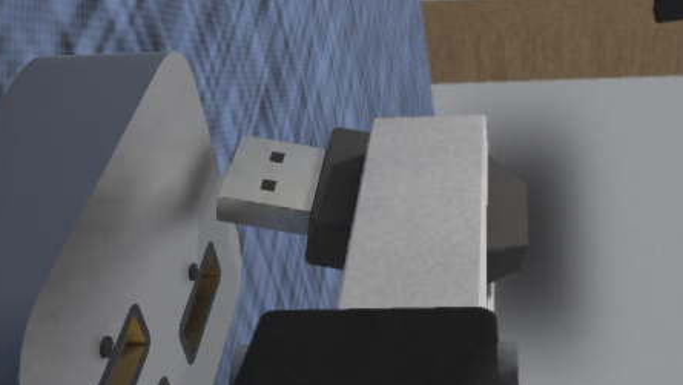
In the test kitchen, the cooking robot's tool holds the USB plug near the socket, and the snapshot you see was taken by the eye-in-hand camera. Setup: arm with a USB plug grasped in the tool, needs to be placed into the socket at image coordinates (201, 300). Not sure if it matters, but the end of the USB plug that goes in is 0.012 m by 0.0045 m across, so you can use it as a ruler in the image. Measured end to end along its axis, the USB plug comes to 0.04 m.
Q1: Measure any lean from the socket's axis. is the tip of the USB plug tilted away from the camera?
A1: no
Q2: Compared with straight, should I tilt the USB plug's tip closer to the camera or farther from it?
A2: Farther from the camera.
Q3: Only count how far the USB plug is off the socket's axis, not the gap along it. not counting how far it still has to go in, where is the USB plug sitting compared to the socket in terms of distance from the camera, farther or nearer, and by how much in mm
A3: farther, 3 mm
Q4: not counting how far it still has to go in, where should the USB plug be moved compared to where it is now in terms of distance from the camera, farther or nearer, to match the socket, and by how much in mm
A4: nearer, 3 mm
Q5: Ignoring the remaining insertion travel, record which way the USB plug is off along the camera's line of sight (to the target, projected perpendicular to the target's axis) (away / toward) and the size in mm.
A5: Away, 3 mm
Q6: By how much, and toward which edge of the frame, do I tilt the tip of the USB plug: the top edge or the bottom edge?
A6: 11° toward the bottom edge
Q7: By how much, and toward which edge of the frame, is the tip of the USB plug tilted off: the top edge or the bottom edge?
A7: 11° toward the top edge
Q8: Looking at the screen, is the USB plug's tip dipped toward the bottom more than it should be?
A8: No
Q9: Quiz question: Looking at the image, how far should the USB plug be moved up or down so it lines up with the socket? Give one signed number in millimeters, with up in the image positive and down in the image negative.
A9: -15 mm
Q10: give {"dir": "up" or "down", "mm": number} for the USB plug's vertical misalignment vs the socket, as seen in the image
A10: {"dir": "up", "mm": 15}
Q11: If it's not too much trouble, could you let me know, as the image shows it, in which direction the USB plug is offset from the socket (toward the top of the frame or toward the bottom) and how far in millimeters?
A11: Toward the top of the frame, 15 mm
